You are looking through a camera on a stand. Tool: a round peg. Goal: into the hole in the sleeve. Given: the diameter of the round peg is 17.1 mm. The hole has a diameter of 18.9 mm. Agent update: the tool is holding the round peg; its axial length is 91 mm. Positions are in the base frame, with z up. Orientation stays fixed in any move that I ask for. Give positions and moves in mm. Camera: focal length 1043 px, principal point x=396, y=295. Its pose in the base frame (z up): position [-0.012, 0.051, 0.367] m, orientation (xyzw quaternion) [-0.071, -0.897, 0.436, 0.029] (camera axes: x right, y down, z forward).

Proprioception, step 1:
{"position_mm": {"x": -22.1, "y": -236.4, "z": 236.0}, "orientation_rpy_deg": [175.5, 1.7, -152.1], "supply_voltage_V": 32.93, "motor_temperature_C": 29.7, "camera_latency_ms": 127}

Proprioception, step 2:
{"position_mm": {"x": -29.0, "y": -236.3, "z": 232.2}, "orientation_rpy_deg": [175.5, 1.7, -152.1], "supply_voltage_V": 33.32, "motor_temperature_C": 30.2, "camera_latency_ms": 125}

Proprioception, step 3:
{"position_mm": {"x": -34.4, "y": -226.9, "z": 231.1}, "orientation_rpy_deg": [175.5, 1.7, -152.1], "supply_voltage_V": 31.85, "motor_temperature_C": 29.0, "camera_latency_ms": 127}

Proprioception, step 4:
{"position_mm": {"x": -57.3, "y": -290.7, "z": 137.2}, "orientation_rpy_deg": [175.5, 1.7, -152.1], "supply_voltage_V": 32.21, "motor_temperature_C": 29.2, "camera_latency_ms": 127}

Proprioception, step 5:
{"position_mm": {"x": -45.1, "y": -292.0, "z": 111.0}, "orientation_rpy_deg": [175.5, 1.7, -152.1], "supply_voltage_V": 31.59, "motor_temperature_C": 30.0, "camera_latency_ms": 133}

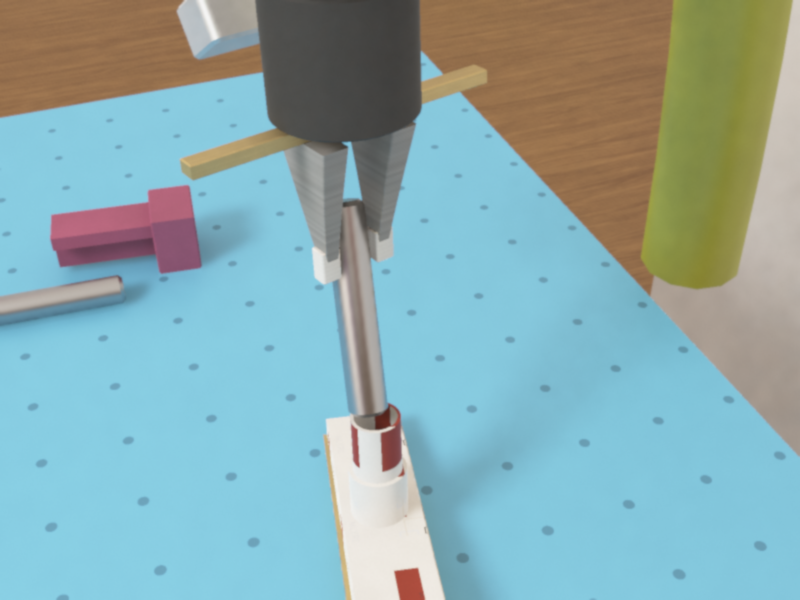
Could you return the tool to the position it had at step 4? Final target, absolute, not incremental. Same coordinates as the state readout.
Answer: {"x": -57.3, "y": -290.7, "z": 137.2}

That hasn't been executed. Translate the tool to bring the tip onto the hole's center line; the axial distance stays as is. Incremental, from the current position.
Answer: {"x": -2.8, "y": 0.0, "z": 0.0}

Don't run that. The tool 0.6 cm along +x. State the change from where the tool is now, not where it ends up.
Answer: {"x": 6.0, "y": 0.0, "z": 0.0}
